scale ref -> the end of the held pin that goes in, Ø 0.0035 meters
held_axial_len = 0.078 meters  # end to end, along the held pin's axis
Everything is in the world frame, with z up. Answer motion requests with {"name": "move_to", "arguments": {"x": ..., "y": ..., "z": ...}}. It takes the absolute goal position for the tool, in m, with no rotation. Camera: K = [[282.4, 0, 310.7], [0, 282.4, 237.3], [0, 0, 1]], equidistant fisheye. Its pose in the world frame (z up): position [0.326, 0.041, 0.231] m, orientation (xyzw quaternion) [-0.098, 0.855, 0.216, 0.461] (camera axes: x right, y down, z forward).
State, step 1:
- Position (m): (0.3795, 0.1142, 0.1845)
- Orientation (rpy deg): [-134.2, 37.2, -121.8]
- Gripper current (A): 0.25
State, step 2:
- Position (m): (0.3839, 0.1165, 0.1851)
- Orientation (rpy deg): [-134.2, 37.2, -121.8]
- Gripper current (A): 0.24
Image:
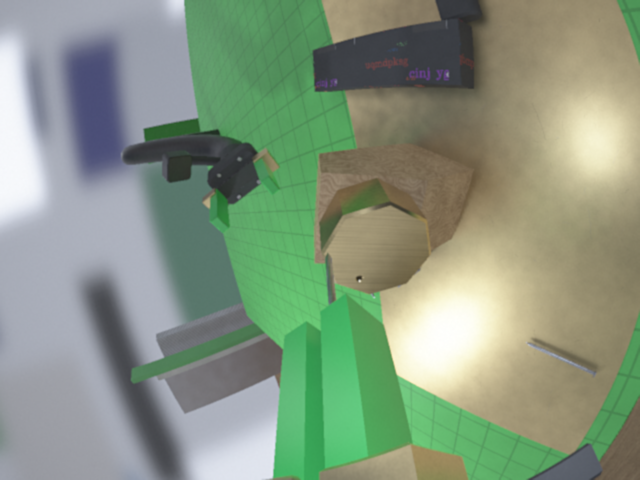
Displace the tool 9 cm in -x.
{"name": "move_to", "arguments": {"x": 0.2939, "y": 0.1165, "z": 0.1851}}
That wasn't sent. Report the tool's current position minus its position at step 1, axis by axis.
(0.0044, 0.0023, 0.0006)
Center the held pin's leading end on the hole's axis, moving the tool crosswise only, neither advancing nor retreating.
{"name": "move_to", "arguments": {"x": 0.3755, "y": 0.1454, "z": 0.1661}}
